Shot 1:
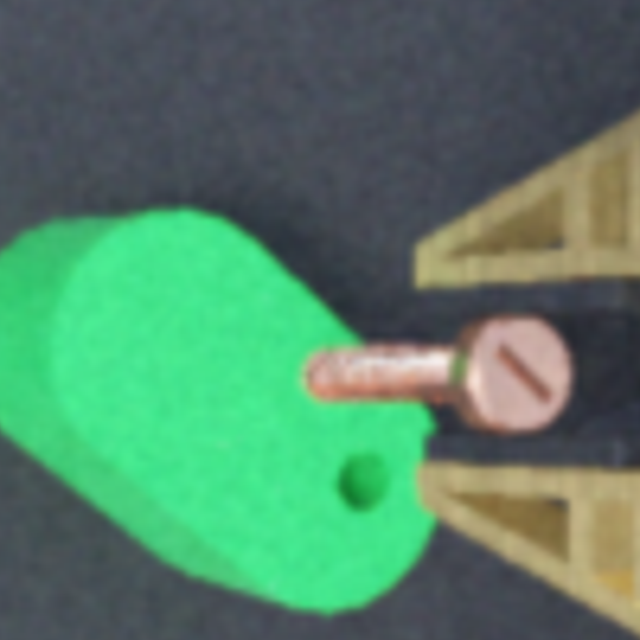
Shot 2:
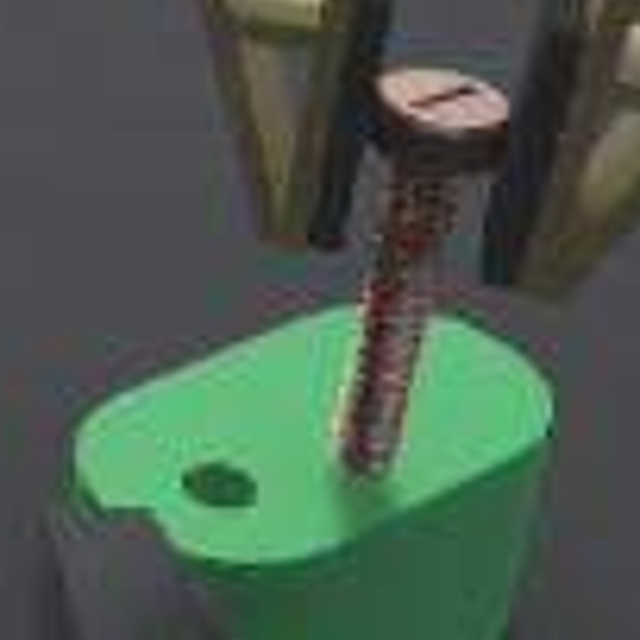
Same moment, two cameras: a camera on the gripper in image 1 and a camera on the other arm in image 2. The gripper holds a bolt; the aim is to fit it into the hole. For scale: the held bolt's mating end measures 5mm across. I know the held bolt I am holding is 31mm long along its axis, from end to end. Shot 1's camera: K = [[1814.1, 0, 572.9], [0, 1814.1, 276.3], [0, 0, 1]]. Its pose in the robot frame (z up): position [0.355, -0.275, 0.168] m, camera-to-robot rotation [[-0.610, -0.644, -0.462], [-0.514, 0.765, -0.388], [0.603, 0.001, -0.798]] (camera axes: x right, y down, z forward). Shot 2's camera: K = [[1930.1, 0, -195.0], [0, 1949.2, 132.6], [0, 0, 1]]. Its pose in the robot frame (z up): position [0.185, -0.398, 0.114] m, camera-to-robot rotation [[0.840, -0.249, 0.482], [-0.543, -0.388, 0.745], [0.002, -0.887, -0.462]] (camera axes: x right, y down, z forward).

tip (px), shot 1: (324,375)
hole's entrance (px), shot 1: (363,481)
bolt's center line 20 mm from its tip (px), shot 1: (445,374)
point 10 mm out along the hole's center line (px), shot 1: (421,492)
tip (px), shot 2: (361,458)
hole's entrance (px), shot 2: (220,486)
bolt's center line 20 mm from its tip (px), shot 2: (412,235)
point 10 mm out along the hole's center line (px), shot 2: (233,377)
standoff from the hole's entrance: 1 mm
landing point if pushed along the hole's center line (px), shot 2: (359,472)
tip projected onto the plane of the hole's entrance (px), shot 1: (317,375)
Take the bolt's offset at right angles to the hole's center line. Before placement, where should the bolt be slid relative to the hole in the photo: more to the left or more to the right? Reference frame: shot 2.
It should be slid more to the left.
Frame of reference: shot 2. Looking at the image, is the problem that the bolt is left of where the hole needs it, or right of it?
It's right of it.
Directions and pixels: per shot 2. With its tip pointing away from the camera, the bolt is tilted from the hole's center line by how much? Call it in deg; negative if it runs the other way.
0
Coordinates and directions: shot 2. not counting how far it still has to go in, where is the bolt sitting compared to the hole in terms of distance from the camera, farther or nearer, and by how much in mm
farther, 5 mm
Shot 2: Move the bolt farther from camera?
No
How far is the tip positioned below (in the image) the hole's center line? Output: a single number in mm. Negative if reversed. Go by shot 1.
-9
